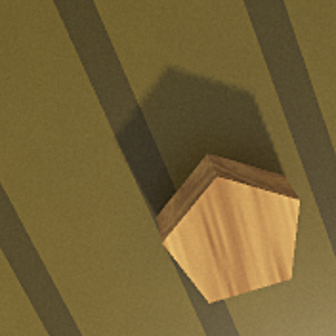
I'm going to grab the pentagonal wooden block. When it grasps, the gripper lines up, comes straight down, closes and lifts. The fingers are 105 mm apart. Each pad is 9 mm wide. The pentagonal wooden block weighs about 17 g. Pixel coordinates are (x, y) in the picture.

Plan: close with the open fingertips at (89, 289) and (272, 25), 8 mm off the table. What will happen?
The fingers miss it, and close on air.
